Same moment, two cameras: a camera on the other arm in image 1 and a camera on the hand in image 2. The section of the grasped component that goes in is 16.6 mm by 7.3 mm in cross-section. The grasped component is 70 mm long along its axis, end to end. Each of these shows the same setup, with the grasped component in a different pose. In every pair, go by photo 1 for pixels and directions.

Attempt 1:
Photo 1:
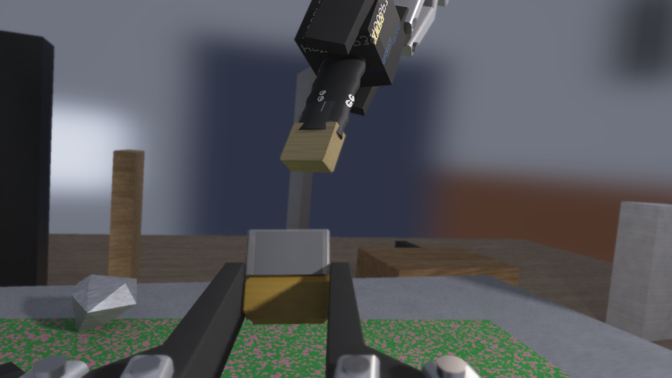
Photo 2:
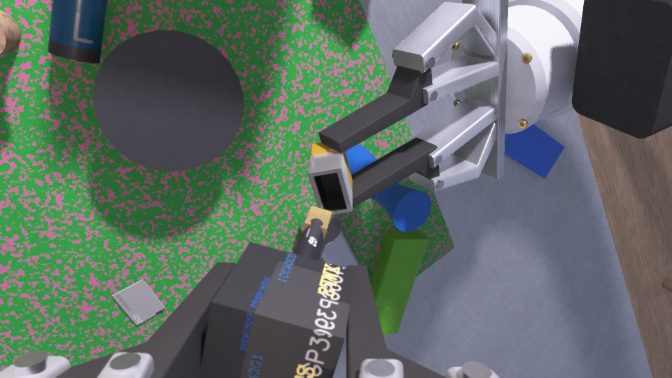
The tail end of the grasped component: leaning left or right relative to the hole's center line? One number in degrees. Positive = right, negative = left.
17.0

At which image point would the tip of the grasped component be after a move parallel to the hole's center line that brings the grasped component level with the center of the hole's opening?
[304, 240]

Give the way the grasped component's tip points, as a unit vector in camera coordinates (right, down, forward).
[-0.28, 0.86, -0.42]

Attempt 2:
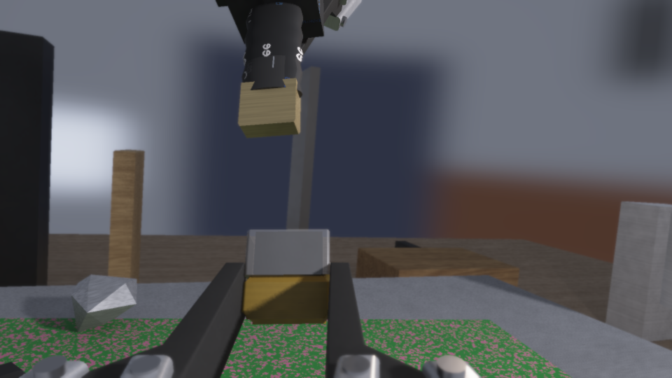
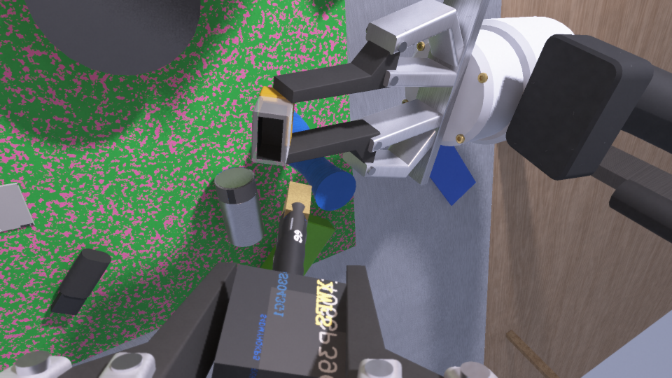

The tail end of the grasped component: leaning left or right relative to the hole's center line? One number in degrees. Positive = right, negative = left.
-0.7

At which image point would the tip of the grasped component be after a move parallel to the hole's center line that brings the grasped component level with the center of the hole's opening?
[264, 220]

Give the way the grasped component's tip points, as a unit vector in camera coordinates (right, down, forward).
[0.02, 0.92, -0.39]

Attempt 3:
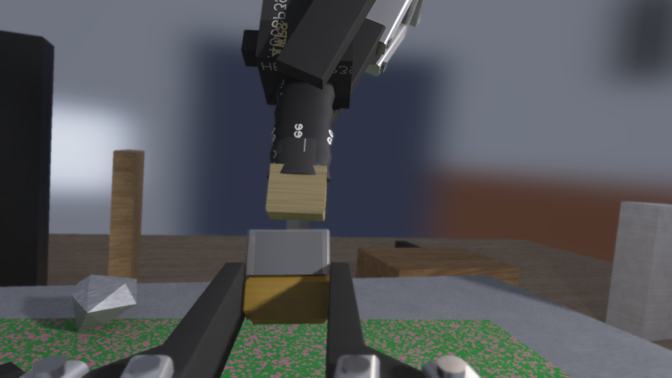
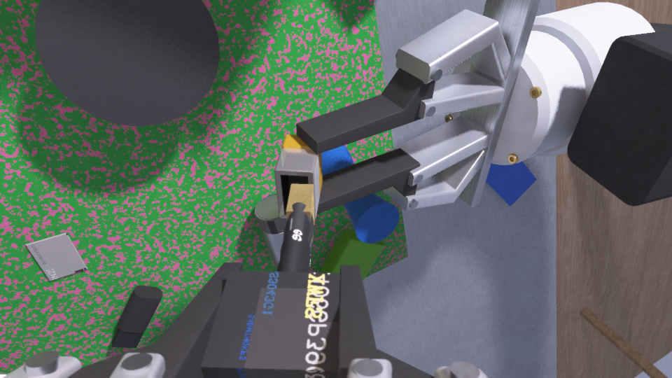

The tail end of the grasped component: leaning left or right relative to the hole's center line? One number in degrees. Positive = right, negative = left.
2.8

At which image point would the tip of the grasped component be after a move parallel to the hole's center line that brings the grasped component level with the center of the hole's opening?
[295, 232]

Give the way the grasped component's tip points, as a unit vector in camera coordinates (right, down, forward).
[-0.04, 0.93, -0.36]

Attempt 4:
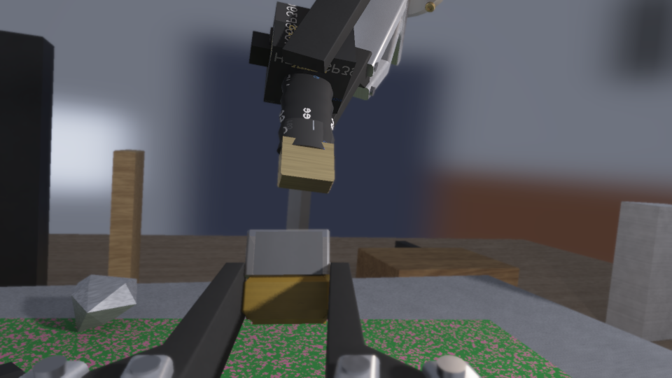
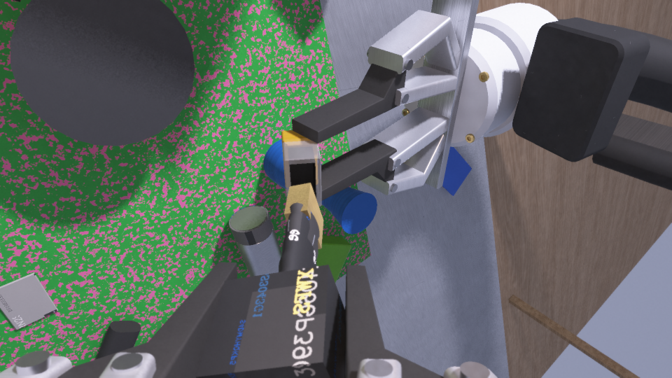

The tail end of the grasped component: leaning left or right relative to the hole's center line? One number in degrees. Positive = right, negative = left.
0.2

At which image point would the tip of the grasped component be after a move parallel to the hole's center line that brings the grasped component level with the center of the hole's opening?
[304, 236]

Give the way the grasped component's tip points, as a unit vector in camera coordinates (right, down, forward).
[0.03, 0.83, -0.55]

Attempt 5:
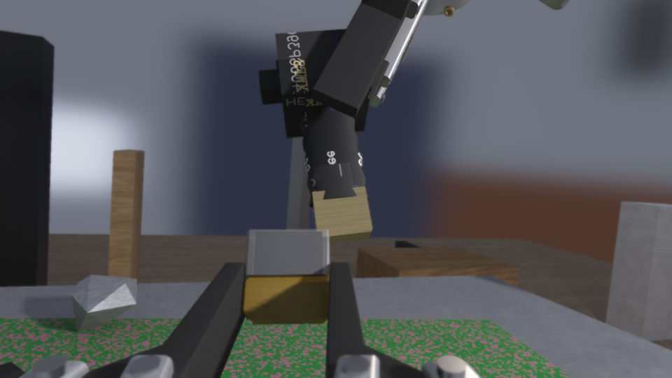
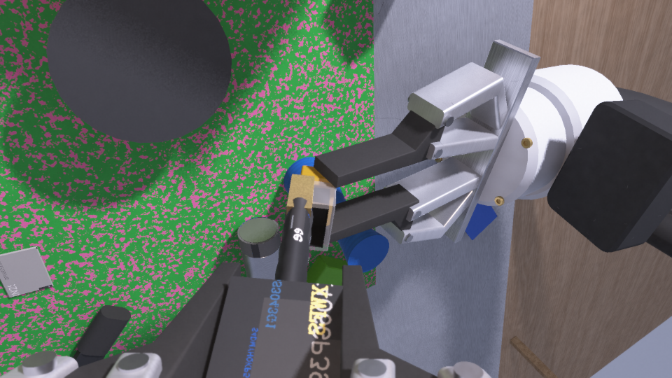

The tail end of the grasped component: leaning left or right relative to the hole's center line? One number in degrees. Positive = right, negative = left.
-7.1

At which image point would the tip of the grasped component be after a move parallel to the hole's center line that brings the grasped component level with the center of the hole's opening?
[344, 241]

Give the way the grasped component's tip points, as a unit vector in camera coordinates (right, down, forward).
[0.14, 0.91, -0.40]

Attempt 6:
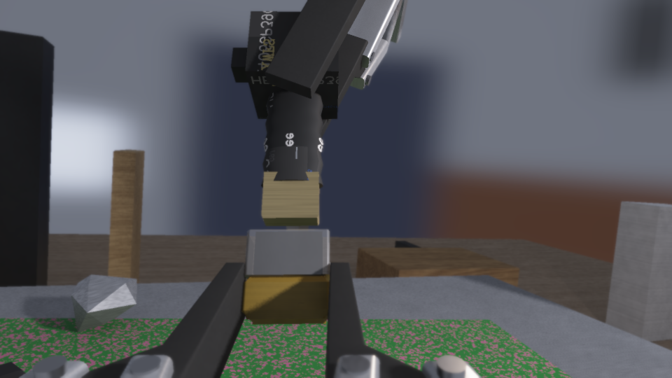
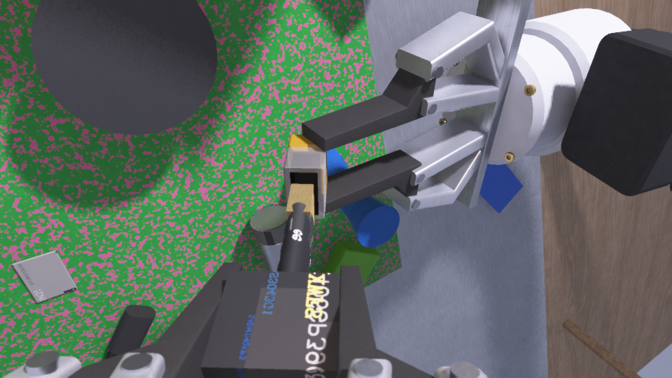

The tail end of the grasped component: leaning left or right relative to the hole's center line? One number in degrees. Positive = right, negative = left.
0.0

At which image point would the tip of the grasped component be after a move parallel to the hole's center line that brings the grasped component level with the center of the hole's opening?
[290, 236]

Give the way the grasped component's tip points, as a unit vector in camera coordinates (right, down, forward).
[0.01, 0.91, -0.41]
